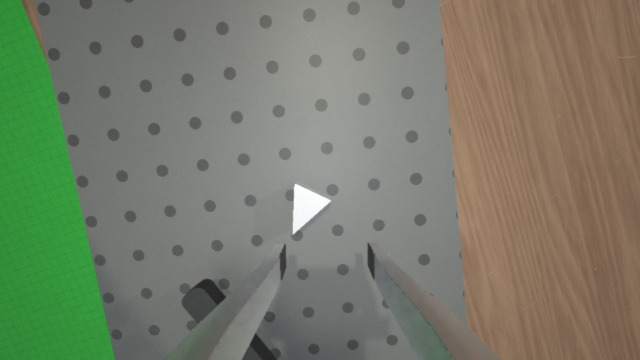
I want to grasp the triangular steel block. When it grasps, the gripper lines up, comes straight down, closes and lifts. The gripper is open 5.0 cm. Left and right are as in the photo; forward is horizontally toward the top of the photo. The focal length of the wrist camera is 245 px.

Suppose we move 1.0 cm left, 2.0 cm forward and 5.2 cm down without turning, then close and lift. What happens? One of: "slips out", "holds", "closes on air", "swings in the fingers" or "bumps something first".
holds

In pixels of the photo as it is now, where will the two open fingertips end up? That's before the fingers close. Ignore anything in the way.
[283, 206] and [344, 205]

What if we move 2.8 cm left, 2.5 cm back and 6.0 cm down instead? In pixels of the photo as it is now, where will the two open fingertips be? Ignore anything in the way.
[265, 255] and [323, 254]

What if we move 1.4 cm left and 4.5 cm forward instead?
[261, 182] and [345, 180]

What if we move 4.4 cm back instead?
[287, 322] and [366, 321]

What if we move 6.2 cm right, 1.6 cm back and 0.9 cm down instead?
[382, 275] and [460, 273]
